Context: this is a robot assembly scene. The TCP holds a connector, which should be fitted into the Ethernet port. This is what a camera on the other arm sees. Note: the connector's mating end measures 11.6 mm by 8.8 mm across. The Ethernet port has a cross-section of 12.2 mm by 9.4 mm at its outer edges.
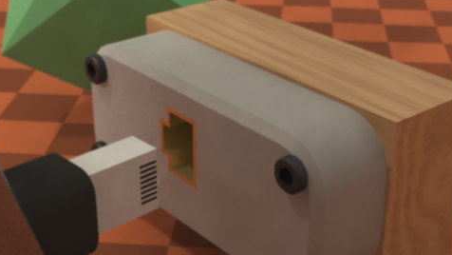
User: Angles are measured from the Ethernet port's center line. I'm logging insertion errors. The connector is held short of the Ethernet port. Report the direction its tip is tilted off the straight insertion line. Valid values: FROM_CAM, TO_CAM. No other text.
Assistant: FROM_CAM

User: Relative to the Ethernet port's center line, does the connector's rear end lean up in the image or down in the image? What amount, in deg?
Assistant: down, 2°

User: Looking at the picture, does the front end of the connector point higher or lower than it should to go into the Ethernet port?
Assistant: higher

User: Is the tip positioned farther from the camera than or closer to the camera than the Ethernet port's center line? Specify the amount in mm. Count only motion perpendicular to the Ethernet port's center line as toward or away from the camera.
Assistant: closer, 6 mm

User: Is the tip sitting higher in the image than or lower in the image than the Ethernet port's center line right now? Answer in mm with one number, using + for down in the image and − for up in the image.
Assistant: 2

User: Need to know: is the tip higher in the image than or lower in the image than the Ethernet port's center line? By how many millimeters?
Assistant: lower, 2 mm

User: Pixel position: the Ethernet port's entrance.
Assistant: (181, 147)

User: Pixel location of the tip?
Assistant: (146, 171)

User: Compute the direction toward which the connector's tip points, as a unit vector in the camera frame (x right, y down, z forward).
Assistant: [0.72, -0.30, 0.63]

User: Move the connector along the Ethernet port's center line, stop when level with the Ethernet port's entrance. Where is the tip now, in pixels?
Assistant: (202, 151)

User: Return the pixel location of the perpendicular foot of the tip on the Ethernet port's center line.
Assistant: (127, 166)
